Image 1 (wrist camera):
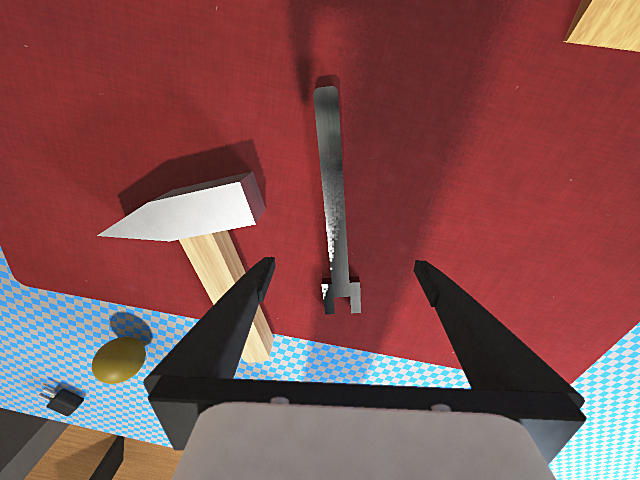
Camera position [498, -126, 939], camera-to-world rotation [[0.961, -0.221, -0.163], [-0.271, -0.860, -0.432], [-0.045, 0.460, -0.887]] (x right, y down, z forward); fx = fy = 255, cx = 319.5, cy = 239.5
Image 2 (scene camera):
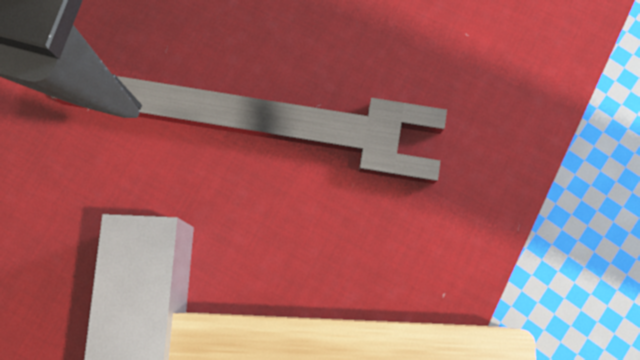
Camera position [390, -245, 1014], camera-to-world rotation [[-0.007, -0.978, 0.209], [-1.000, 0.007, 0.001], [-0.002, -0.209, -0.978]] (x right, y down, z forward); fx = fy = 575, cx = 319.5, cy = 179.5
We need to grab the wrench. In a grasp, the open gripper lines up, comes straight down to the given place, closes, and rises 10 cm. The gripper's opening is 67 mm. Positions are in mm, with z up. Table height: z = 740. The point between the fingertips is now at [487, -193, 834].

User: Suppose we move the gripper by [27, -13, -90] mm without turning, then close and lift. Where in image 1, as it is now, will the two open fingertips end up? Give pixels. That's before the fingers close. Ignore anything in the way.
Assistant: [334, 207] and [418, 209]

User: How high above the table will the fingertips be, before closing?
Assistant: 4 mm

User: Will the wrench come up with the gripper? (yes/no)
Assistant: no

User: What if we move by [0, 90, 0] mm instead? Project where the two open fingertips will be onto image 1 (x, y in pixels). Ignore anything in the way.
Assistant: [182, 41] and [383, 38]
